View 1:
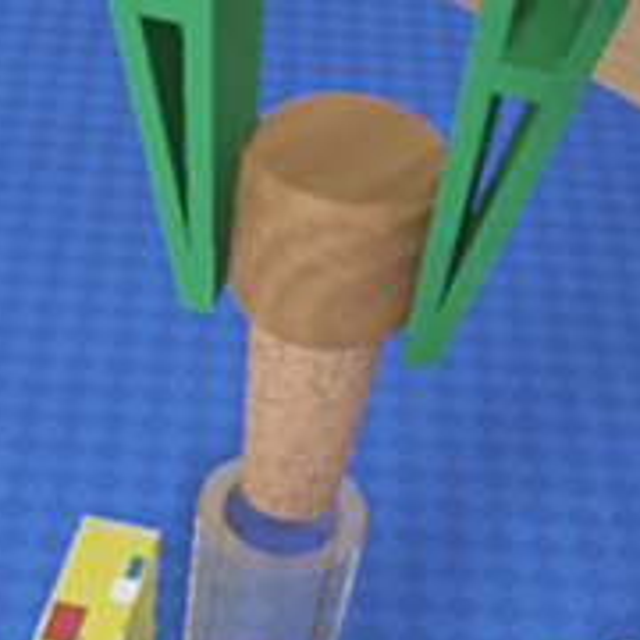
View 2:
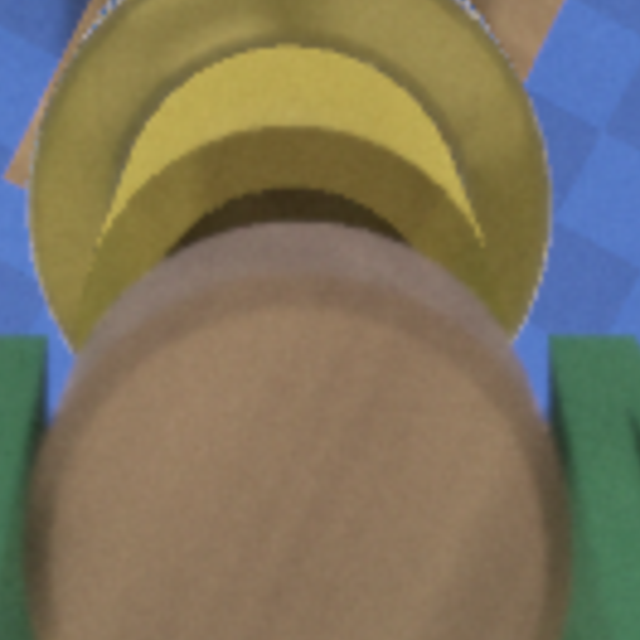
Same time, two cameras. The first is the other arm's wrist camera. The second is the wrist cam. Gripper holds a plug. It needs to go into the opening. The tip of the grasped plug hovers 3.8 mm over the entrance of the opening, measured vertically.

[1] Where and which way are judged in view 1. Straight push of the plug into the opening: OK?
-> Yes. It's lined up and straight, so slide it straight in.
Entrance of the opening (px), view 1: [282, 511]
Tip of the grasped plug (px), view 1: [290, 484]
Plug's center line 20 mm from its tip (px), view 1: [317, 327]
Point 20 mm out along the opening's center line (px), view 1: [308, 362]
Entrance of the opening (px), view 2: [291, 341]
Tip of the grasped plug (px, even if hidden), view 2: [298, 351]
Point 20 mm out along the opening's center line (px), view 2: [292, 434]
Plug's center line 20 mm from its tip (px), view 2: [298, 447]
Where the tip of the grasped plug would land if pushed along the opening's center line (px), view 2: [297, 335]
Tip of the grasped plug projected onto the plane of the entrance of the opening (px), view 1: [285, 510]
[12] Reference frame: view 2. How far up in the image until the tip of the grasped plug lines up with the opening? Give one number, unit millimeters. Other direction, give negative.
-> -0.3
